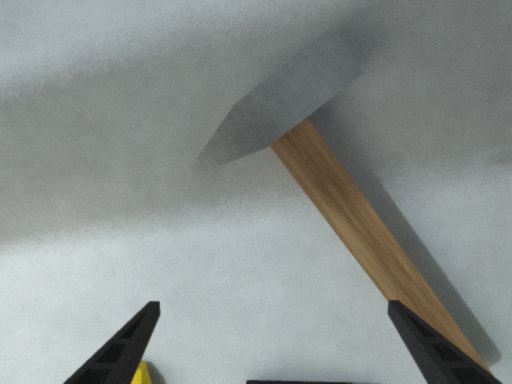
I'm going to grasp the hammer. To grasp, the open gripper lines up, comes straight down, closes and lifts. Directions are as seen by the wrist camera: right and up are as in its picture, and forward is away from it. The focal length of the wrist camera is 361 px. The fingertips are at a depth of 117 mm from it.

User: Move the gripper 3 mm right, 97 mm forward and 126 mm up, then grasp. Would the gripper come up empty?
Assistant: Yes

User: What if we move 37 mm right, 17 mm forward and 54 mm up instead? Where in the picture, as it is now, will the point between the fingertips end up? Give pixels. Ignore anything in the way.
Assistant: [371, 146]

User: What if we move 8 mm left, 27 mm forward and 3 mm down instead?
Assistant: [250, 294]
